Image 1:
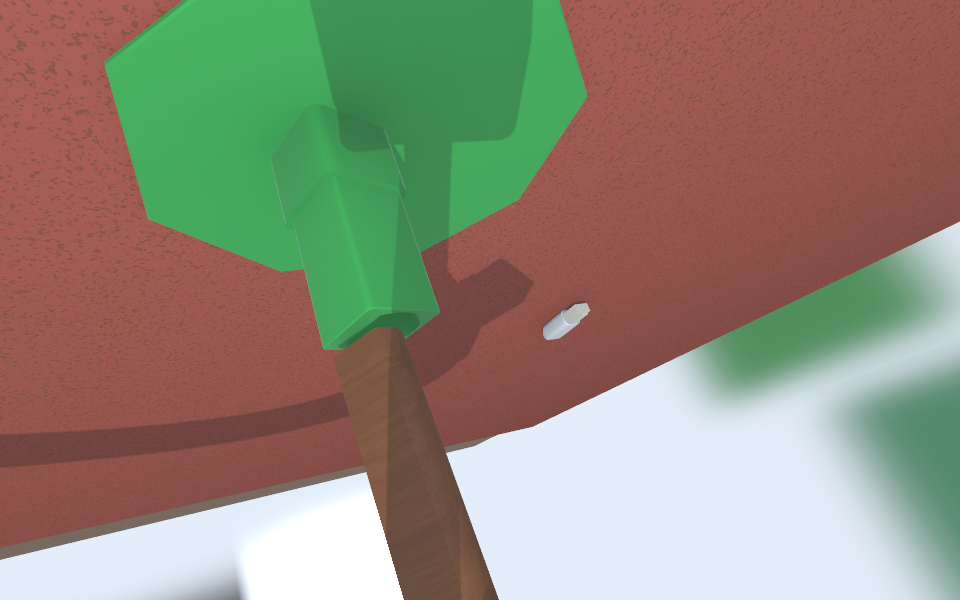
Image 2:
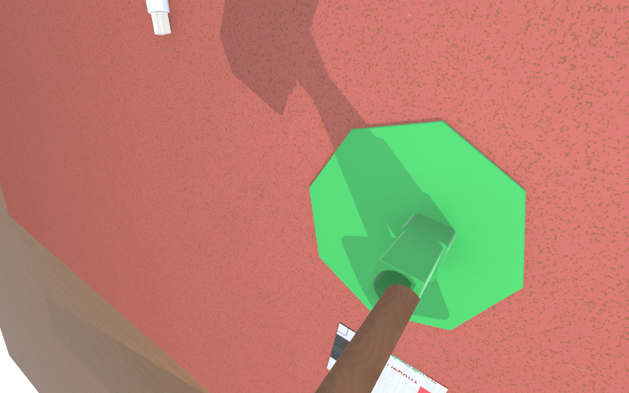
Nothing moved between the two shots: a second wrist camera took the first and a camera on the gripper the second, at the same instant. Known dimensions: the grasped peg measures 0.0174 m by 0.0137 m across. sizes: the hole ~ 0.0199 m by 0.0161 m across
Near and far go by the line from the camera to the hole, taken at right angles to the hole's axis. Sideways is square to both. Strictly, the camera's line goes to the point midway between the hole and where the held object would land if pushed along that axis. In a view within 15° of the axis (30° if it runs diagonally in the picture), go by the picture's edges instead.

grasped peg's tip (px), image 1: (368, 345)
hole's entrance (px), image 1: (382, 330)
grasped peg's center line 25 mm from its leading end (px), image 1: (400, 444)
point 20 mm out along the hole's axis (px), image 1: (404, 406)
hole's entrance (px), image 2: (393, 289)
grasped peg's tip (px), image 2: (402, 301)
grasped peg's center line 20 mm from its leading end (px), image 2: (385, 330)
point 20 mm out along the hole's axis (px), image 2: (377, 314)
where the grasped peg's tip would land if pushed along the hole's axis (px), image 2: (405, 296)
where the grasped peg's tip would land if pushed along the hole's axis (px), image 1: (363, 330)
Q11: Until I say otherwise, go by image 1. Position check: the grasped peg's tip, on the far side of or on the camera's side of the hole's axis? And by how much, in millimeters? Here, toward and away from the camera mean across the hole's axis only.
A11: 4.0 mm to the camera's side
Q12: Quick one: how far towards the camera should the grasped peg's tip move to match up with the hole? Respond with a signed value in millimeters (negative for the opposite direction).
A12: -4.0
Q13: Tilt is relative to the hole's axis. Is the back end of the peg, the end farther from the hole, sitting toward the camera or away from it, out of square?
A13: Toward the camera
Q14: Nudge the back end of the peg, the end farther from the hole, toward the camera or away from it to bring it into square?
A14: Away from it
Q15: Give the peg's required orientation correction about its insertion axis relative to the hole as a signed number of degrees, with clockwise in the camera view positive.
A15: -12°
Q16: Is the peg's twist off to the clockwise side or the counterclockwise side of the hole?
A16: clockwise
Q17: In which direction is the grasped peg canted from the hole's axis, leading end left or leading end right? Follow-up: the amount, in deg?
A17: 2° left
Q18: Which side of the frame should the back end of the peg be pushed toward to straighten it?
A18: Left
